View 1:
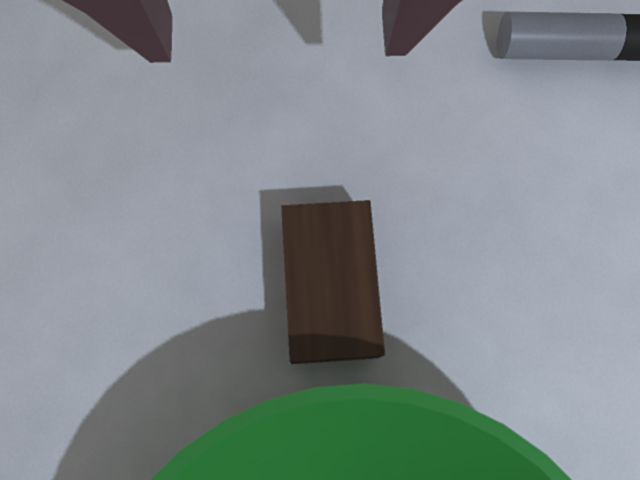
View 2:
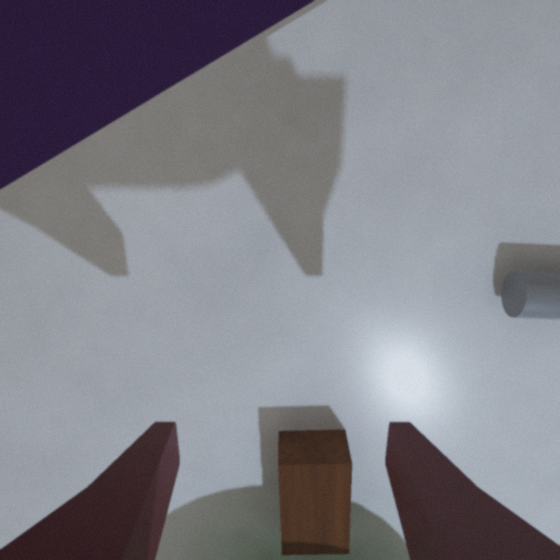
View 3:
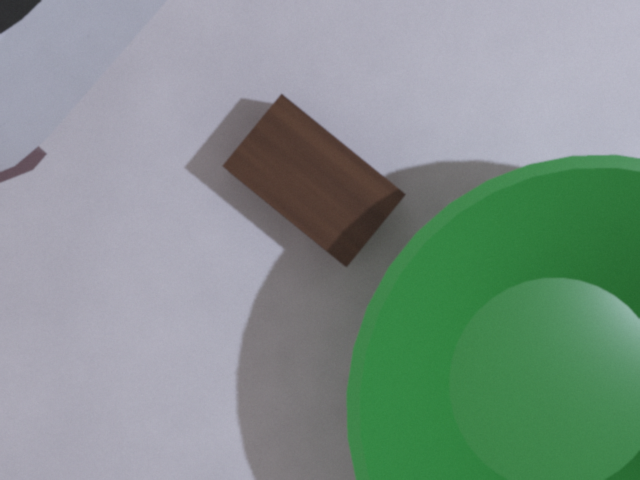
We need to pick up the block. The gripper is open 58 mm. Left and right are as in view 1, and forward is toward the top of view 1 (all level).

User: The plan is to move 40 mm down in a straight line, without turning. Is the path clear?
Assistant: Yes.
